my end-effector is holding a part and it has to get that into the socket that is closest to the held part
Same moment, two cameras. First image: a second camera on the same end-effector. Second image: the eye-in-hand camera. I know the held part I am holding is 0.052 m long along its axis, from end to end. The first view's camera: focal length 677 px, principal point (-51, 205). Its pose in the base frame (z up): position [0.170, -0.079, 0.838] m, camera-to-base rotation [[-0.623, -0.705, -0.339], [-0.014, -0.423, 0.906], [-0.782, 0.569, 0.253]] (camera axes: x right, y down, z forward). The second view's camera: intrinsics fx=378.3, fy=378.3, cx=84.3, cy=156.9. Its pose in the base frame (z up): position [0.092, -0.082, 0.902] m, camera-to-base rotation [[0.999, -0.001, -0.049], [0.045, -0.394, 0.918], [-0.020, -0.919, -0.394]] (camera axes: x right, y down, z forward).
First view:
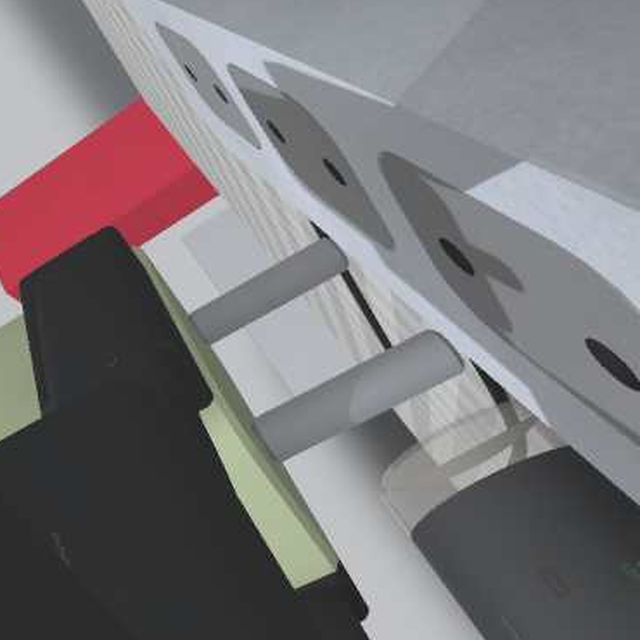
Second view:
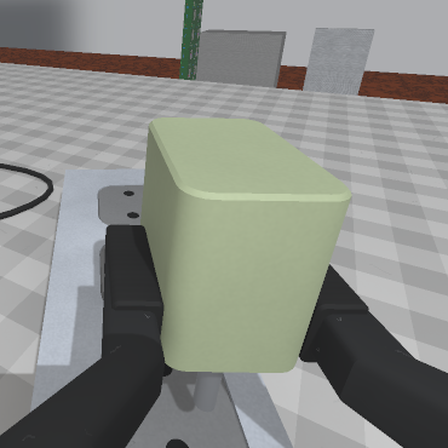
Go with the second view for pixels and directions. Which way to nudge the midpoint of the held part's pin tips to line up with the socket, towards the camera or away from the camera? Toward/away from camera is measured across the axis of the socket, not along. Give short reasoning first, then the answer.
The second view: tip at (191, 361), socket at (169, 405)
The first view: tip at (387, 293), socket at (524, 303)
Let g be the gap along the axis, d the offset away from the second view's camera, and s the offset to the right in the second view
s ≈ 3.7 mm
In the second view it looks 9.5 mm out along the axis: 0.57 g + 0.82 d - 0.03 s = 9.5
In the first view it looks 8.4 mm out along the axis: 0.97 g + 0.1 d - 0.23 s = 8.4
Solving: g = 9.0 mm, d = 5.5 mm
=> towards
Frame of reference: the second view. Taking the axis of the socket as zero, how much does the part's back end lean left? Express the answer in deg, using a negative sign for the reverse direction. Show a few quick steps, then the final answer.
Tip at (191, 361)
50 mm back along its center line: (228, 157)
If it were straight, that would be at (218, 157)
The difference has a component of 10.0 px right
At about 6.13 px/mm, that's 10.0 / 6.13 = 1.6 mm
Its back end leans asin(1.6 / 50) = 2° that way, so its tip points left
=> -2
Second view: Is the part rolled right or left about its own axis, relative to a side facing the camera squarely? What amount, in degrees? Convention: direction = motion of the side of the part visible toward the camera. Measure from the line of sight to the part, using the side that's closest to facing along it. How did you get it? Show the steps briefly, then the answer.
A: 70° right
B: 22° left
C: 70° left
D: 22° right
Across its tip, its midline runs from (182, 360) to (201, 361)
Square to the camera, that would run from (182, 357) to (201, 364)
So it's rolled about 22° right
=> D
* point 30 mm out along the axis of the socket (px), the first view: (244, 452)
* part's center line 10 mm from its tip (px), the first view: (297, 341)
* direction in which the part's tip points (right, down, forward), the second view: [-0.01, 0.92, 0.40]
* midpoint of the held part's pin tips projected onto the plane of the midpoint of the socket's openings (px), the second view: (188, 387)
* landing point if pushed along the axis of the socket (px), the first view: (472, 245)
